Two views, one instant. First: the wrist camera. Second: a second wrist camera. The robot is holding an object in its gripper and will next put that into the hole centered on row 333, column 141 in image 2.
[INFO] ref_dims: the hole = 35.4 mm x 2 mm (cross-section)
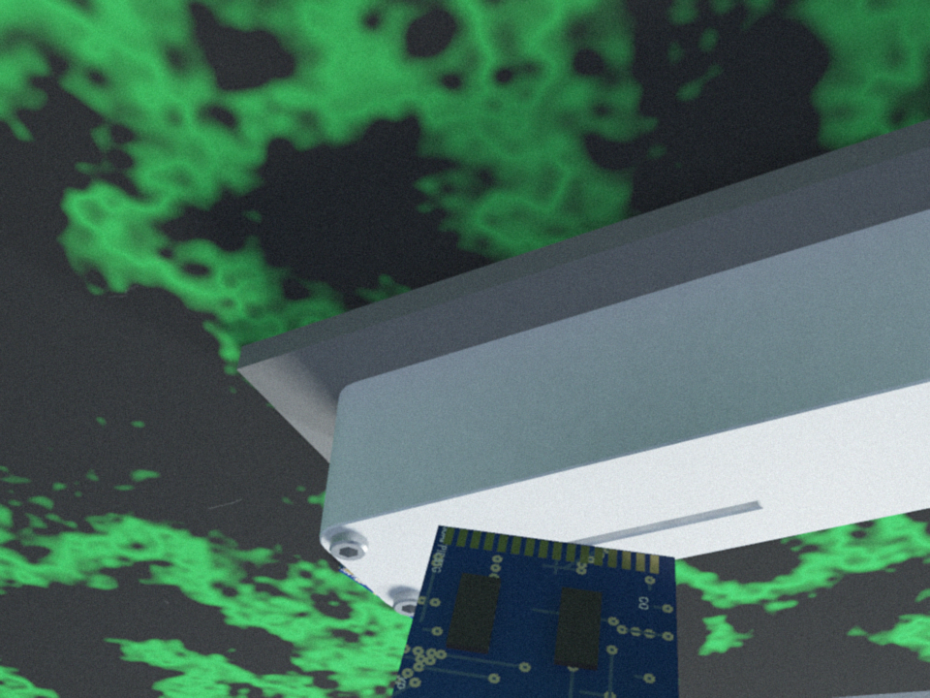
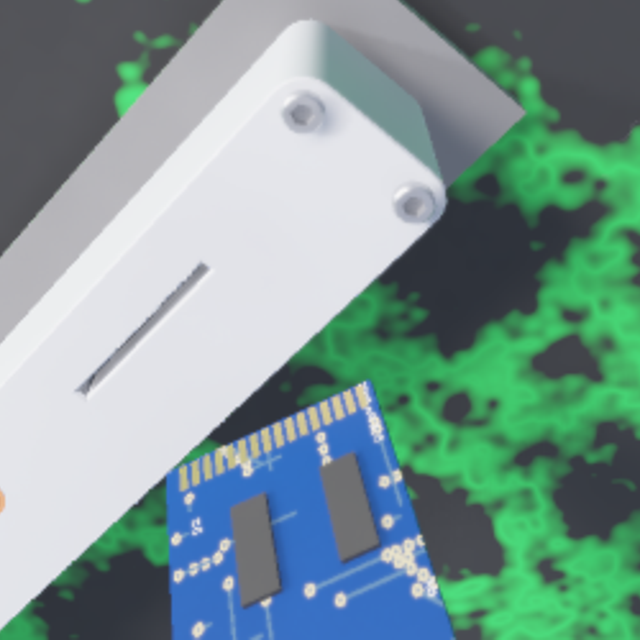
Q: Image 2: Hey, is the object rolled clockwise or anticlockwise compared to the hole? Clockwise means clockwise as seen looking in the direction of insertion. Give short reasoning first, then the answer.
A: Across its tip, its midline runs from (168, 474) to (371, 381)
Matched to the hole, that would run from (199, 493) to (344, 358)
So it's rolled about 25° clockwise
Answer: Clockwise

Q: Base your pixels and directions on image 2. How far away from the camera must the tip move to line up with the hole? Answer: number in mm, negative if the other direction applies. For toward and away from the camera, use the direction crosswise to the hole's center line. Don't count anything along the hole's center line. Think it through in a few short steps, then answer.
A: Image 2: tip at (269, 428), hole at (141, 333)
Image 1: tip at (554, 543), hole at (652, 527)
Let g be the gap along the axis, d the offset away from image 2's camera, and s the offset to the right in image 2
s ≈ 23.5 mm
In image 2 it looks 6.9 mm out along the axis: 0.66 g + 0.75 d - 0.1 s = 6.9
In image 1 it looks 1.0 mm out along the axis: 0.86 g - 0.34 d - 0.38 s = 1.0
Solving: g = 12.2 mm, d = 1.6 mm
Answer: -1.6

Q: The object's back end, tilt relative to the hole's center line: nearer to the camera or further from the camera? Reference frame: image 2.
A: Further

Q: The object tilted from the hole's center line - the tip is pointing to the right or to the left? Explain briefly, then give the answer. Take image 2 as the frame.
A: Tip at (269, 428)
20 mm back along its center line: (294, 568)
If it were straight, that would be at (257, 552)
The difference has a component of 41.6 px to the right
At about 7.65 px/mm, that's 41.6 / 7.65 = 5.4 mm
Its back end leans asin(5.4 / 20) = 16° that way, so its tip points to the left
Answer: Left

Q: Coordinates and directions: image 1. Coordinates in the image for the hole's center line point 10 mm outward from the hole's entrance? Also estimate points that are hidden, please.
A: (659, 581)

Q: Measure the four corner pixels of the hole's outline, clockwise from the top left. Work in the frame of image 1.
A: (552, 546), (757, 501), (760, 508), (556, 551)

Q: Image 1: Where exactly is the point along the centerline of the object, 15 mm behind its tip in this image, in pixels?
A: (545, 621)

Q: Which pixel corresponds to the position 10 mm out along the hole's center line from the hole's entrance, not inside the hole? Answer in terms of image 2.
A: (126, 377)

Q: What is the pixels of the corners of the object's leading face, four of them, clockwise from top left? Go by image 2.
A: (165, 472), (369, 378), (373, 384), (170, 477)

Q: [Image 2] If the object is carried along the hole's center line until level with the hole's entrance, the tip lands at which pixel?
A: (274, 370)

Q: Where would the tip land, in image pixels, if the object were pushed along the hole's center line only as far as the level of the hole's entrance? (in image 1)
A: (551, 474)
